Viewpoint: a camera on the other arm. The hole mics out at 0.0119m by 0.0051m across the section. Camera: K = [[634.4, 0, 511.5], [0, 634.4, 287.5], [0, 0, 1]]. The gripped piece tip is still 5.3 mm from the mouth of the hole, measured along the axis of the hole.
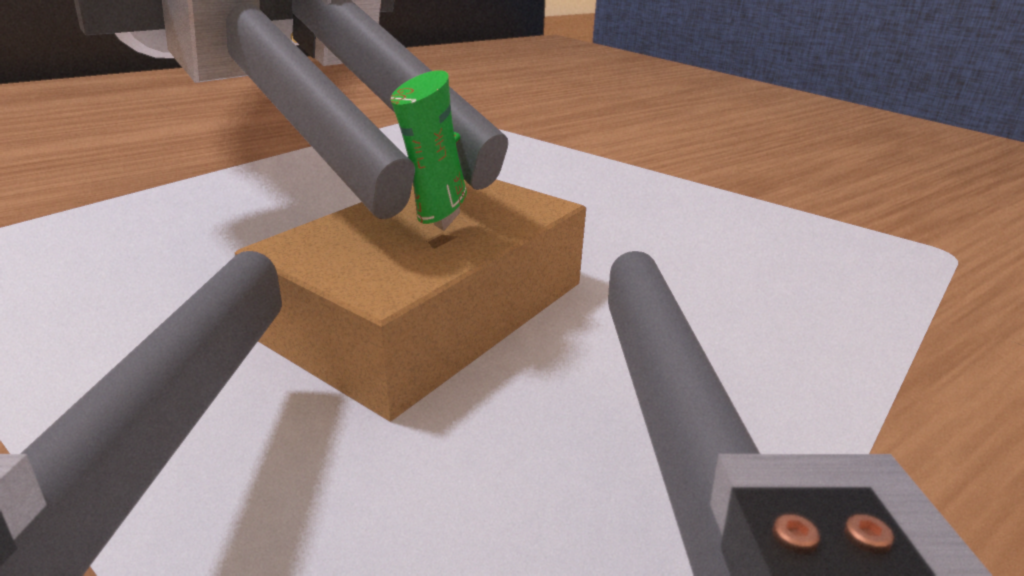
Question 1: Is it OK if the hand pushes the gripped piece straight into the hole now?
Not yet. Swing the gripped piece's top 7.8 degrees right and 8.4 degrees farther from the camera, pivoting on its leading end. Turn it 12.5 degrees clockwise, as seen from its top. Shift the gripped piece 1.7 mm left and 2.1 mm closer to the camera. Then push it straight in.
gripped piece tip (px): (445, 221)
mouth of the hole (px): (440, 239)
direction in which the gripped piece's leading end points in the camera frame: [0.09, 0.77, 0.63]
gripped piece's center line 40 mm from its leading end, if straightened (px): (442, 91)
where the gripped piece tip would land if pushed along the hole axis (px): (446, 236)
